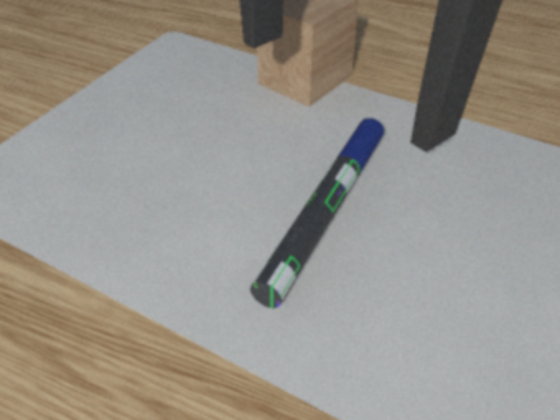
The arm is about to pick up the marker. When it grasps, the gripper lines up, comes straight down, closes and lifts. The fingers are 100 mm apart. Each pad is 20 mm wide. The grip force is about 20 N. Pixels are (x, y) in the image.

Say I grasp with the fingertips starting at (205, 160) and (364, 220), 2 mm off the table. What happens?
It's held firmly, and lifts cleanly.
